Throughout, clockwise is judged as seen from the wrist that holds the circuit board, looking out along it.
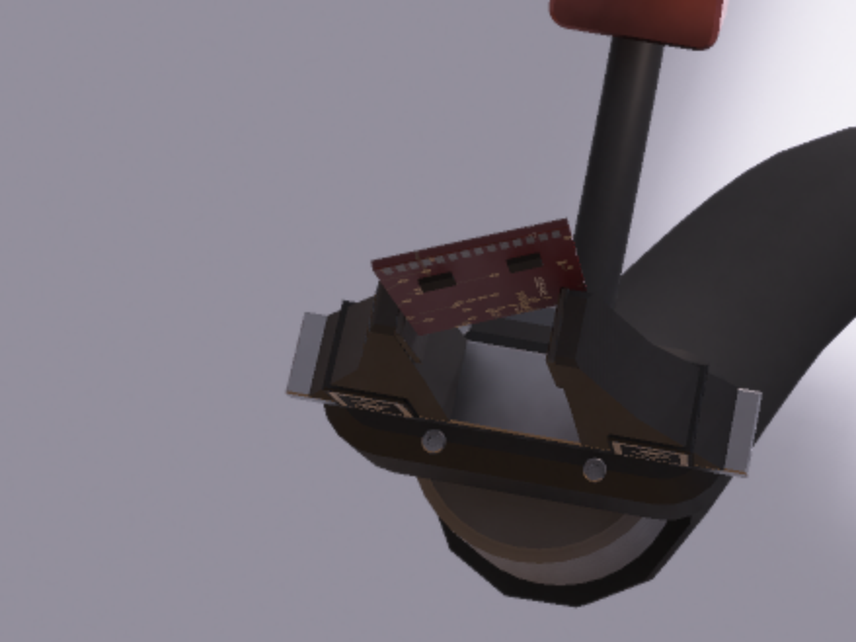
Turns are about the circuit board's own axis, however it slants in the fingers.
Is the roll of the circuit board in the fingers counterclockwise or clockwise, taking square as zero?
Clockwise
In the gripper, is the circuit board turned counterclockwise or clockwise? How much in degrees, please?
23.1 deg clockwise
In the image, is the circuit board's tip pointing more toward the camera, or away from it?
Toward
